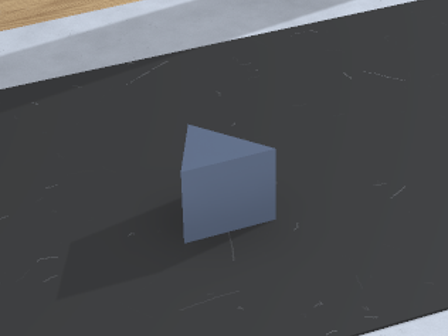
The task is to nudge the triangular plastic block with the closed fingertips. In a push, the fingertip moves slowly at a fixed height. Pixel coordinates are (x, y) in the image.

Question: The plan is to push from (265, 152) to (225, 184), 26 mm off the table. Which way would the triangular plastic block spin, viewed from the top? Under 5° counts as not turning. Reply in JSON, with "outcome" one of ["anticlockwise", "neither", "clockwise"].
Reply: {"outcome": "clockwise"}
